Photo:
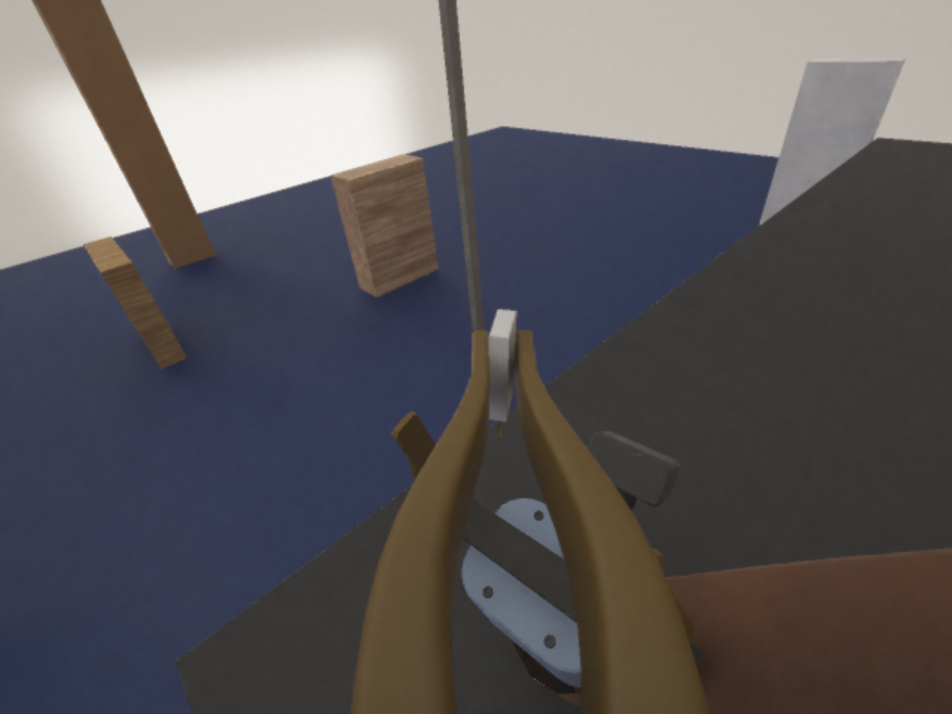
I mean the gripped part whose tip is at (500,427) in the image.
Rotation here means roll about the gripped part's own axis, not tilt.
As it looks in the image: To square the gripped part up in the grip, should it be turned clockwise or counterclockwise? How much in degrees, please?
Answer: 11.9 degrees counterclockwise
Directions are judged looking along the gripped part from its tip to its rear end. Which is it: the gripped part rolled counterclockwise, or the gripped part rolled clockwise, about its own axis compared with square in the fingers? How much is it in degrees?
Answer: 11.9 degrees counterclockwise
